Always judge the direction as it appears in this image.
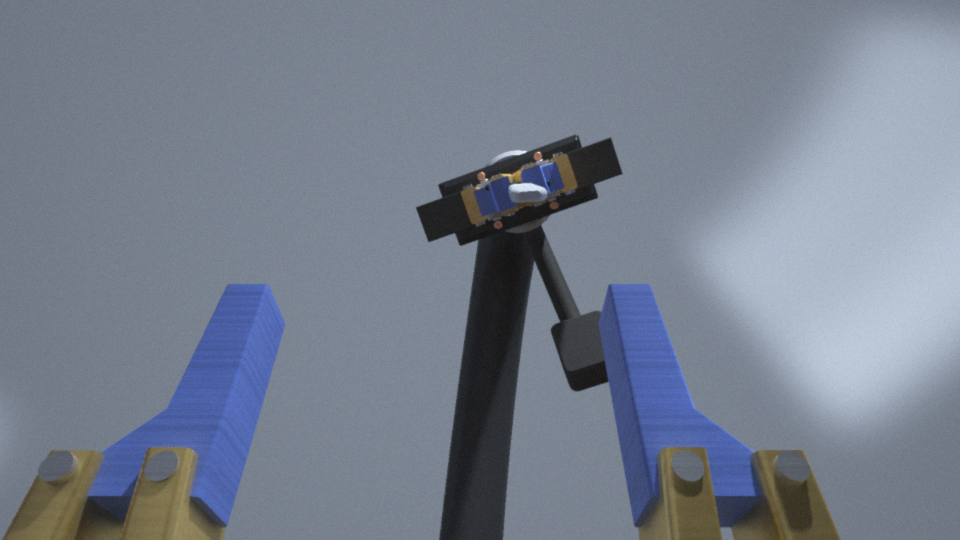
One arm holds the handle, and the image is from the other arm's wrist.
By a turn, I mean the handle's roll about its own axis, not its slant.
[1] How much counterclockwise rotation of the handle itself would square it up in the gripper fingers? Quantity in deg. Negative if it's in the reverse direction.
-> 16
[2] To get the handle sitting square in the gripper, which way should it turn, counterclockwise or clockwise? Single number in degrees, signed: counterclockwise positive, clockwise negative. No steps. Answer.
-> 16
